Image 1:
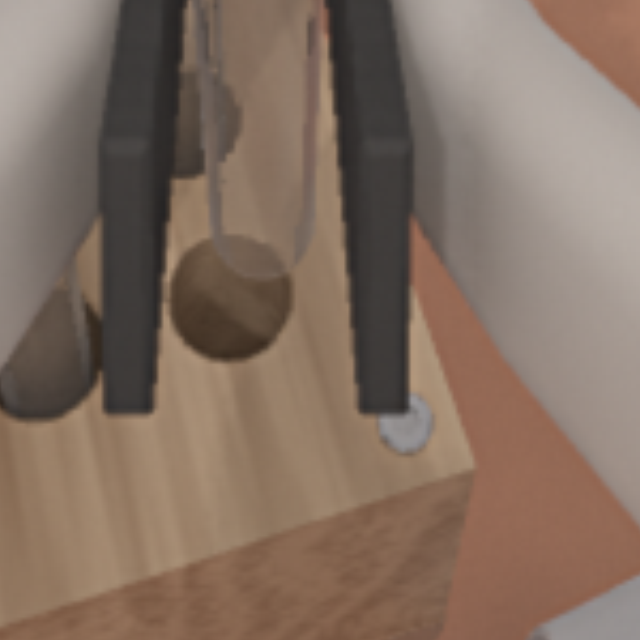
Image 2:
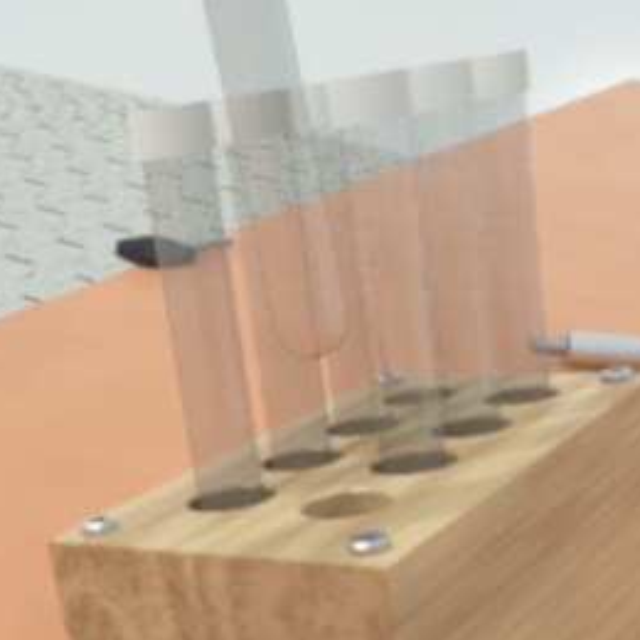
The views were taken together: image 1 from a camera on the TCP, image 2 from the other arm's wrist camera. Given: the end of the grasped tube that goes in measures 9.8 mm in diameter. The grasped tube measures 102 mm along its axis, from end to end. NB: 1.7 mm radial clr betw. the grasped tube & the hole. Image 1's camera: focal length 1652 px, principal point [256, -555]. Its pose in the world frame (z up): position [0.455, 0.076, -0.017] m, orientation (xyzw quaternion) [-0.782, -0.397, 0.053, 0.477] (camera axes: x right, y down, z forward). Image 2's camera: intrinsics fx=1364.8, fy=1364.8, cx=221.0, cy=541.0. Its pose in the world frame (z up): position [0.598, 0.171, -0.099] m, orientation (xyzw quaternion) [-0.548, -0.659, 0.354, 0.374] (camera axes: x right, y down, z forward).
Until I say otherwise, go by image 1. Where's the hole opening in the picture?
[229, 293]
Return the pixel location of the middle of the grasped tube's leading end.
[262, 239]
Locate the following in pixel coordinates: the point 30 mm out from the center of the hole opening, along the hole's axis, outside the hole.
[224, 152]
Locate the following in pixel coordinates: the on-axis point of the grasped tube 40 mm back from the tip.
[258, 47]
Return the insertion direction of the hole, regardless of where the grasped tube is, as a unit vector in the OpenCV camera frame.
[0.00, 0.77, 0.64]
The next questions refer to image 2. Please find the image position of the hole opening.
[346, 502]
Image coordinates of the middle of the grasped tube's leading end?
[318, 356]
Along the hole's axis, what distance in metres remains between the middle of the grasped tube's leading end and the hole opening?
0.022 m
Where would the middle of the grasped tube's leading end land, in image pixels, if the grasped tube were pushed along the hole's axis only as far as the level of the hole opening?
[339, 515]
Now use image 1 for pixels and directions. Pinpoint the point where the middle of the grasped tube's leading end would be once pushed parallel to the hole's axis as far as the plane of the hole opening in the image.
[262, 339]
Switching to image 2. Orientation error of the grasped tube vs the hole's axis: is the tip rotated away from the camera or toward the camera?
away
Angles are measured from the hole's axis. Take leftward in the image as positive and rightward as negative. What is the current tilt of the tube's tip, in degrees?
-4°
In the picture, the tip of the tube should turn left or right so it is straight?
left
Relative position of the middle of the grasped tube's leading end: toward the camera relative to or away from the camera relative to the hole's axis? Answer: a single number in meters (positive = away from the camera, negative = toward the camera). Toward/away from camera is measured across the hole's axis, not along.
-0.006
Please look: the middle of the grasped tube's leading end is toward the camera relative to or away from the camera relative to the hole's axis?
toward
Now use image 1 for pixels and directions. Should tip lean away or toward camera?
toward
